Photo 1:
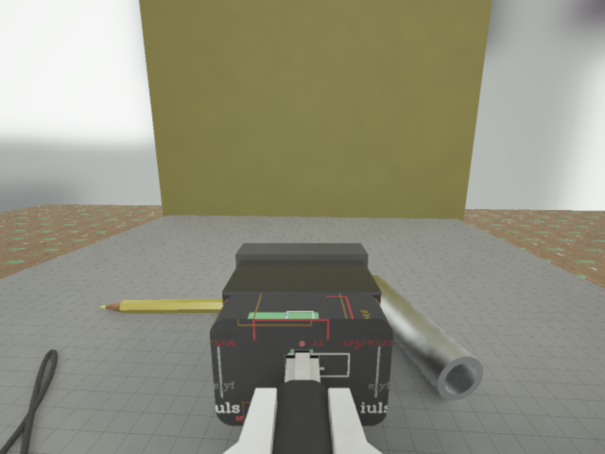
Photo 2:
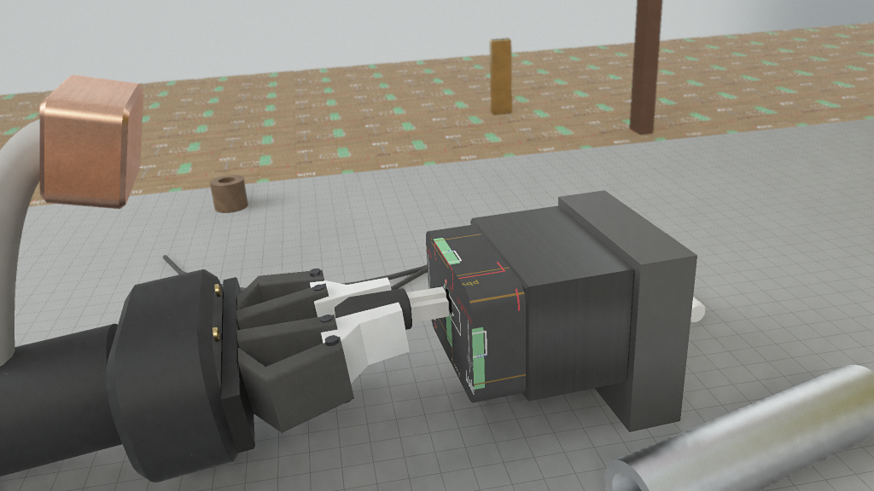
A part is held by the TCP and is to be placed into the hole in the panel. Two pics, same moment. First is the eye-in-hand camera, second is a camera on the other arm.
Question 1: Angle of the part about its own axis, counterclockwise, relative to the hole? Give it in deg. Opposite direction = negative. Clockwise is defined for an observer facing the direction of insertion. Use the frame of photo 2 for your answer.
0
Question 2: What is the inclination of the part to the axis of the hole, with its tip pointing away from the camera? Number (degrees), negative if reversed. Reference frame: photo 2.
0
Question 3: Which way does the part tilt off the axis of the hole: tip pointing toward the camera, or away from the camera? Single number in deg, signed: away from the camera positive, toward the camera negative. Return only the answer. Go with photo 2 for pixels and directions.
0
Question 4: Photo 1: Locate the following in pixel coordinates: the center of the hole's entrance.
(302, 363)
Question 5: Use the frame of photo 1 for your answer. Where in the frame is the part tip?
(302, 365)
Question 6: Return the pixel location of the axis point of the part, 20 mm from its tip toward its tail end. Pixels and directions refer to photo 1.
(302, 409)
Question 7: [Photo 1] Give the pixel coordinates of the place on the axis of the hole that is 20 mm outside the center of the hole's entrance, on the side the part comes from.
(301, 407)
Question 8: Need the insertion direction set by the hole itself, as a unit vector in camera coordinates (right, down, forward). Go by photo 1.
[0.00, -0.24, 0.97]
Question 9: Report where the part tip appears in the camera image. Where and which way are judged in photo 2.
(445, 301)
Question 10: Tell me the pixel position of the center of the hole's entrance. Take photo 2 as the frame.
(447, 301)
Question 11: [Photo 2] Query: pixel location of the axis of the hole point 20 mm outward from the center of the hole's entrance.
(397, 309)
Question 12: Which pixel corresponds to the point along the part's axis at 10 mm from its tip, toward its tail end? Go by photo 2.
(420, 306)
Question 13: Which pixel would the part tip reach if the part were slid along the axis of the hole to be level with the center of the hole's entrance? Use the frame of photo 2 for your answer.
(447, 301)
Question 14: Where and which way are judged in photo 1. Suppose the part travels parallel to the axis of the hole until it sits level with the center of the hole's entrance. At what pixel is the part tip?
(302, 363)
